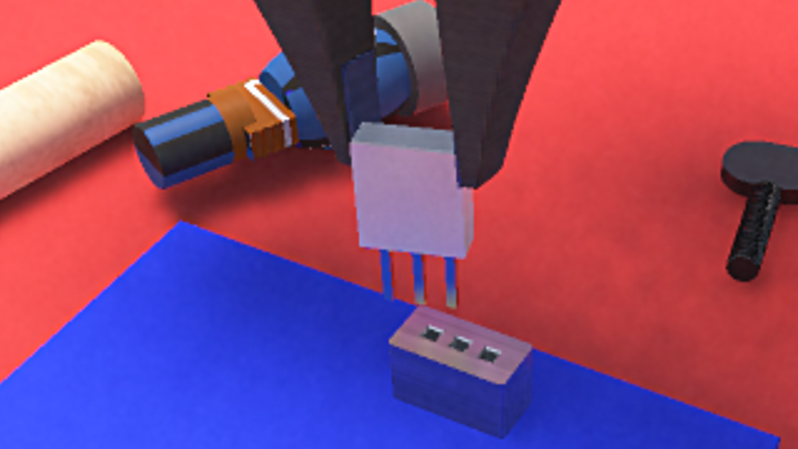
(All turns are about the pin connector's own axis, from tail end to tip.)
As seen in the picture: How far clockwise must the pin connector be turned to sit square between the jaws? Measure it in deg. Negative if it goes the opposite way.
17
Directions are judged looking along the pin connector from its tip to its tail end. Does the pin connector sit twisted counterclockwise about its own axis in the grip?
No
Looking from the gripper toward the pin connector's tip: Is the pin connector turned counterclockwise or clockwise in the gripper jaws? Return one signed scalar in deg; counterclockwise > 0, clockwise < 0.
17
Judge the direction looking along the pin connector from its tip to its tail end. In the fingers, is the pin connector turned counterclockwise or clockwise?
Clockwise
